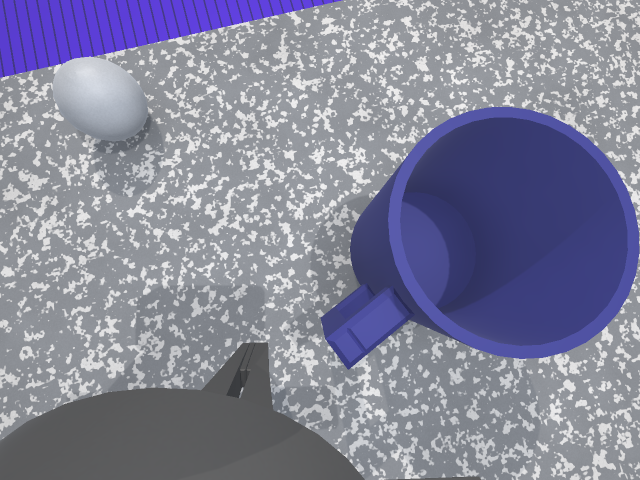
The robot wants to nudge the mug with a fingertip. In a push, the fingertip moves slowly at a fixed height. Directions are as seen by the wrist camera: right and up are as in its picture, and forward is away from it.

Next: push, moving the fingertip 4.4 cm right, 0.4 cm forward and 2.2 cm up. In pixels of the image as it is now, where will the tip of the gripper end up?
(351, 300)

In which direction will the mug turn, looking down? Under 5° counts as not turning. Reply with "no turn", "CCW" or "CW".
no turn
